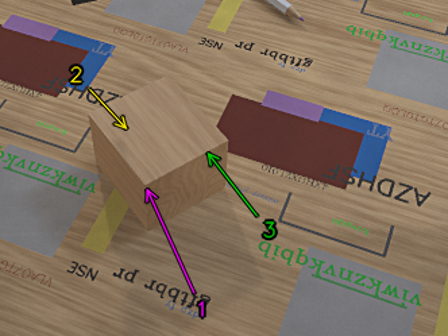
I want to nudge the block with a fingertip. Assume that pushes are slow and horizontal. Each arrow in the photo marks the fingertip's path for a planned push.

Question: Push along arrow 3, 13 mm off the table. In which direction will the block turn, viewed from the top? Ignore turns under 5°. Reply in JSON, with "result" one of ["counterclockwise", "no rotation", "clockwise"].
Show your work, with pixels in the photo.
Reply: The push goes from (256, 215) to (208, 153).
In the photo, it goes mostly up.
The center of mass is at (158, 151). Projected to the push's height, it's at (159, 162).
The push's line passes right of the center of mass.
Pushing up, right of the center of mass, turns it counterclockwise.
Answer: {"result": "counterclockwise"}
